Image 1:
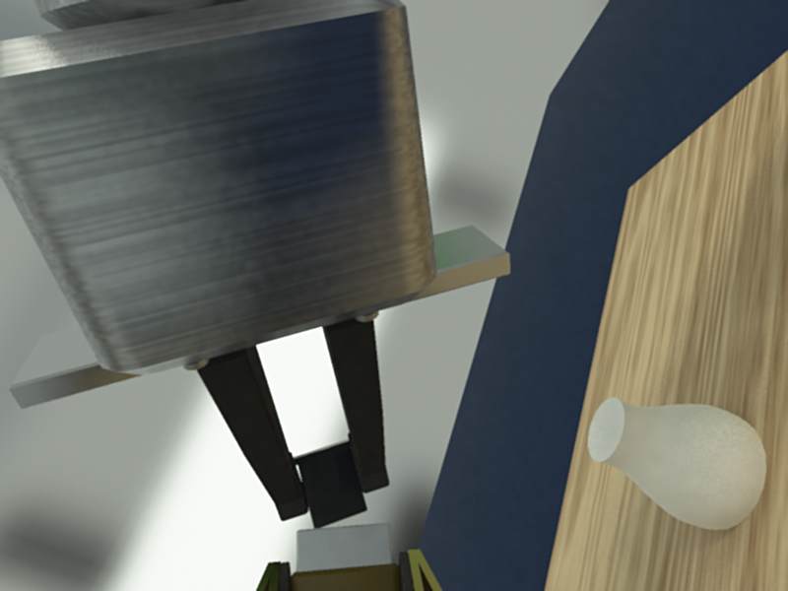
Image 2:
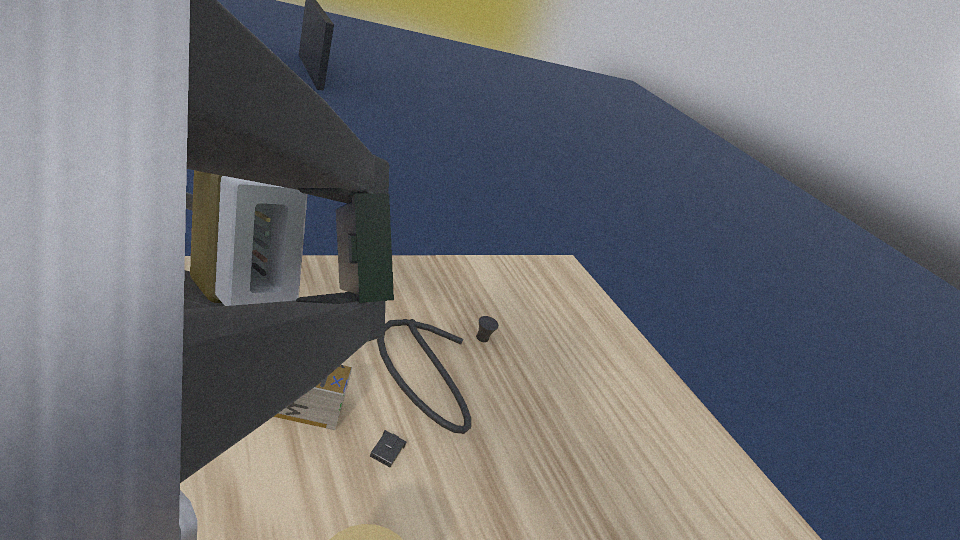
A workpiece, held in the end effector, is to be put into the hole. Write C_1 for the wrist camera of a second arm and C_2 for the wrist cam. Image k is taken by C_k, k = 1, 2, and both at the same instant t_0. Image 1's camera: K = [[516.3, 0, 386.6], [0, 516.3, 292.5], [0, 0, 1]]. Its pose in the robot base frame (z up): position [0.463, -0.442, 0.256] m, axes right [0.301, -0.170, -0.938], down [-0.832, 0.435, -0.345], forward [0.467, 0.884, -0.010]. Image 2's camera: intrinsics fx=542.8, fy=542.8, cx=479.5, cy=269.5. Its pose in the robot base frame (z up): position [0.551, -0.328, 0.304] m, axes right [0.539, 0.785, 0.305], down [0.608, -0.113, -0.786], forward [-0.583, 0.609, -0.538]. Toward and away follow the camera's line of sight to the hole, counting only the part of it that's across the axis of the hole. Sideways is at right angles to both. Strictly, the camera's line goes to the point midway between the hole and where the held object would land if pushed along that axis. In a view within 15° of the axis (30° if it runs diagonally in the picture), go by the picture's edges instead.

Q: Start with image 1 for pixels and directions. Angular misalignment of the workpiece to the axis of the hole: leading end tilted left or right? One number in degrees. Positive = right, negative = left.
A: 14

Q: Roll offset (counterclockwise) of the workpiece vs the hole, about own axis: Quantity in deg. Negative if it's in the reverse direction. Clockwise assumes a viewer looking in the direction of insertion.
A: 4

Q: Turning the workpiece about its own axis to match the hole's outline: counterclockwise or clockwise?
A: Clockwise

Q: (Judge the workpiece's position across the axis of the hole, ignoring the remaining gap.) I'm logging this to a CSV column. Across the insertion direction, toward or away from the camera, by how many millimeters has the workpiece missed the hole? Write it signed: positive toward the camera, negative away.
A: -14.4

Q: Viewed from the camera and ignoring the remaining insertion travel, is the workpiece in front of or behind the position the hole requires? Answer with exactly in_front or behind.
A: behind

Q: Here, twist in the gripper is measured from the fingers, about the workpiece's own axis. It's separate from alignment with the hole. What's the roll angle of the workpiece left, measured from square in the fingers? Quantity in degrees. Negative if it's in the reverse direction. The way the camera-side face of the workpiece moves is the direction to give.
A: -4

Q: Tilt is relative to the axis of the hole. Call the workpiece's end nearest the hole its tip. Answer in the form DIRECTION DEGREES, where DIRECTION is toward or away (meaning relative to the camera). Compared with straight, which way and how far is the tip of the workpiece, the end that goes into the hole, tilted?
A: away 16

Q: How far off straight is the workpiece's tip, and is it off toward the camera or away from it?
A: 16°, away from the camera
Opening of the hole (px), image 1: (343, 526)
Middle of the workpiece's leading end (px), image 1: (340, 518)
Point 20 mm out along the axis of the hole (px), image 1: (340, 446)
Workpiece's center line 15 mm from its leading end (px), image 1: (326, 465)
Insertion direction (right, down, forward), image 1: [0.08, 0.90, -0.43]
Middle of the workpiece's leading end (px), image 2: (350, 248)
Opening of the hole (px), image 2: (269, 249)
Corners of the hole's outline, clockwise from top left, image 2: (255, 203), (288, 204), (281, 291), (249, 293)
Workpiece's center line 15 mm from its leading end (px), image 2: (367, 247)
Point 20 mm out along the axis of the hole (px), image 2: (312, 280)
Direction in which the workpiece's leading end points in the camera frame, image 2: [-0.41, -0.03, 0.91]
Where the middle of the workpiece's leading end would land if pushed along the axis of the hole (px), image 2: (344, 245)
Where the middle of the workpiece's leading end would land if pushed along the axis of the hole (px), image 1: (341, 528)
